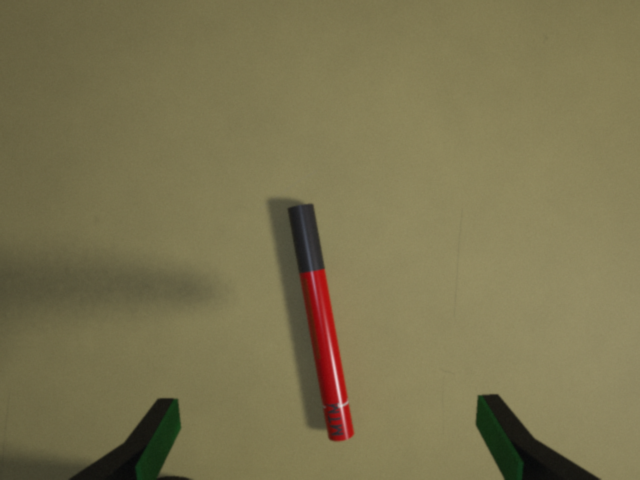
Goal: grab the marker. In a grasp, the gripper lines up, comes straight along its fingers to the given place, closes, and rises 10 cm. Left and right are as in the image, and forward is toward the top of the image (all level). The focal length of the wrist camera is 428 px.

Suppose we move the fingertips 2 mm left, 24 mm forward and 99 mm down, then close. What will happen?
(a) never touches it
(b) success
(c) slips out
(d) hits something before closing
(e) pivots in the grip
b

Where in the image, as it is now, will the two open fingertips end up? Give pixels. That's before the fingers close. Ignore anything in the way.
(233, 310) and (414, 307)

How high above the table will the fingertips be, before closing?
10 mm
